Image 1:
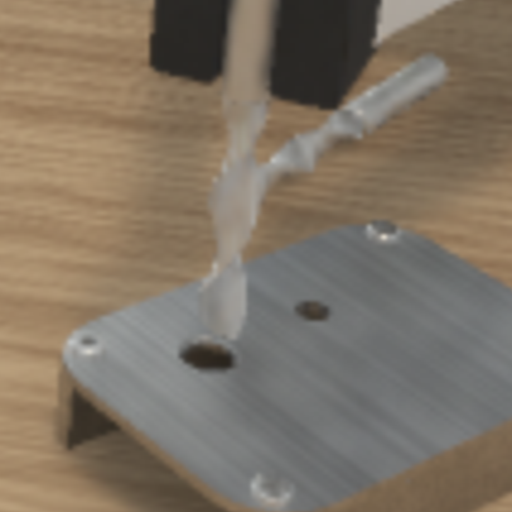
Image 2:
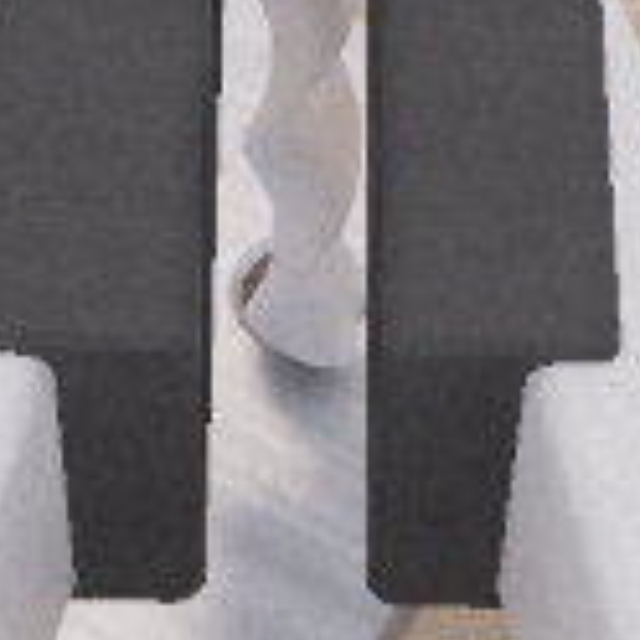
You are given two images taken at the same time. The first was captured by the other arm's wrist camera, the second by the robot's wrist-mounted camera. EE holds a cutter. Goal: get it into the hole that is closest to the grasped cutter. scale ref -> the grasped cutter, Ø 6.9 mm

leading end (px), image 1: [219, 327]
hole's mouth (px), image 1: [209, 353]
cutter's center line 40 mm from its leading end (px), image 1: [248, 80]
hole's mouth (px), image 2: [299, 291]
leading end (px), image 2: [301, 337]
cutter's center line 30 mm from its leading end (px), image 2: [299, 35]
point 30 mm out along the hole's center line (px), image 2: [302, 9]
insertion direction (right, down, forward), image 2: [0.00, 0.64, 0.77]
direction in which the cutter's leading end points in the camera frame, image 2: [0.01, 0.67, 0.74]
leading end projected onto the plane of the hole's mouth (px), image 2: [301, 352]
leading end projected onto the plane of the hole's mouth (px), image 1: [217, 337]
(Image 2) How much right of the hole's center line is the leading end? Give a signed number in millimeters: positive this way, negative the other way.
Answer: 0.2
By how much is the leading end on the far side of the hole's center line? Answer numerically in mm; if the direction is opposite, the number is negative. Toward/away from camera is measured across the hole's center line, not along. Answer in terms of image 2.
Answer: -4.2
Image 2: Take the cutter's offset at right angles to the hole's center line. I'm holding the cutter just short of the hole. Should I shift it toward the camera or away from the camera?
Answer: I should shift it away from the camera.
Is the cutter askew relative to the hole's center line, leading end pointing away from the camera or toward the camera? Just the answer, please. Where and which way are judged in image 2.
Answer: toward
